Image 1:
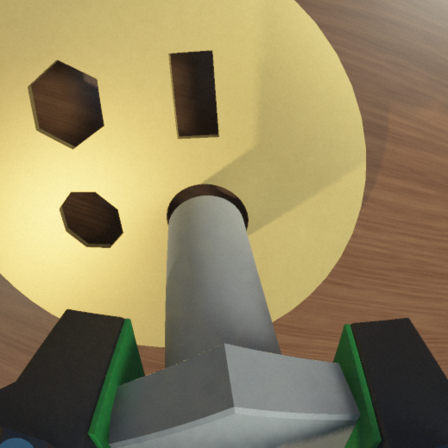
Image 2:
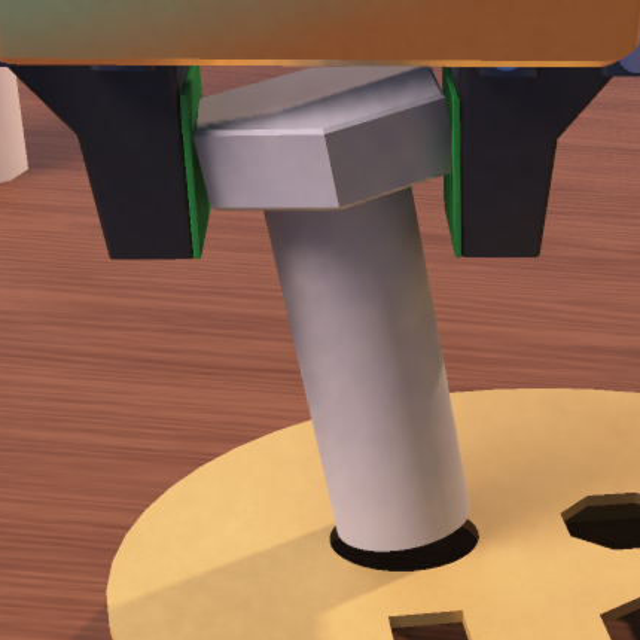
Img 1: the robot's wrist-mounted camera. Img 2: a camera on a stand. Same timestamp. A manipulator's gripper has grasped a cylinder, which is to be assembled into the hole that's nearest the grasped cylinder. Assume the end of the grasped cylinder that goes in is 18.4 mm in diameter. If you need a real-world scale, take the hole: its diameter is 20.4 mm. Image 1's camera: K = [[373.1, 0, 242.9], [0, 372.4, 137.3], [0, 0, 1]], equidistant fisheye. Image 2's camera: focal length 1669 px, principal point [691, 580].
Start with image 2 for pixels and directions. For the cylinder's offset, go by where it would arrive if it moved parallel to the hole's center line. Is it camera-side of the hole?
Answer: No.
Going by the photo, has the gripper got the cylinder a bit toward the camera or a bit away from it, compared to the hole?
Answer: A bit away from the camera, 0.8 mm.
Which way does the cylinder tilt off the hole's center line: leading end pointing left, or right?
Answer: Right
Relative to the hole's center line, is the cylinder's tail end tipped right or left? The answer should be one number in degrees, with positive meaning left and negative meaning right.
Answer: 9
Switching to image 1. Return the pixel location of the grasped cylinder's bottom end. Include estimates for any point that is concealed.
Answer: [206, 228]
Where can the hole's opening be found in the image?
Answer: [207, 220]
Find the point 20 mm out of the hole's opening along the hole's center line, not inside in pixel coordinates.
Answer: [198, 272]
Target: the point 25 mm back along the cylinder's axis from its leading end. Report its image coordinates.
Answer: [214, 300]
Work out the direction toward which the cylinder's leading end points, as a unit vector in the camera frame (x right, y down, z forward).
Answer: [-0.15, -0.34, 0.93]
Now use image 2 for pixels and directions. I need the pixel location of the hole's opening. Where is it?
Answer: [404, 536]
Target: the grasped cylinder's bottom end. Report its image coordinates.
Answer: [404, 518]
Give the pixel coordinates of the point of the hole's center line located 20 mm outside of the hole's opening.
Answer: [400, 402]
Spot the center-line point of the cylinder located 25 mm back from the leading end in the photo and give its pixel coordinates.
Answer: [369, 350]
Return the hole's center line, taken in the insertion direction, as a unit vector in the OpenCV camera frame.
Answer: [-0.05, 0.88, 0.48]
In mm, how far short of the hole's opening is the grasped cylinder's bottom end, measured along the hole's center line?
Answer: 2.4 mm
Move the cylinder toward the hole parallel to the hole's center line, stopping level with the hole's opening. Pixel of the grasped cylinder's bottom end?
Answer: [404, 533]
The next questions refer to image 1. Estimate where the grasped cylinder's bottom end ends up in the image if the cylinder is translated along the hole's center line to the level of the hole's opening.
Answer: [207, 223]
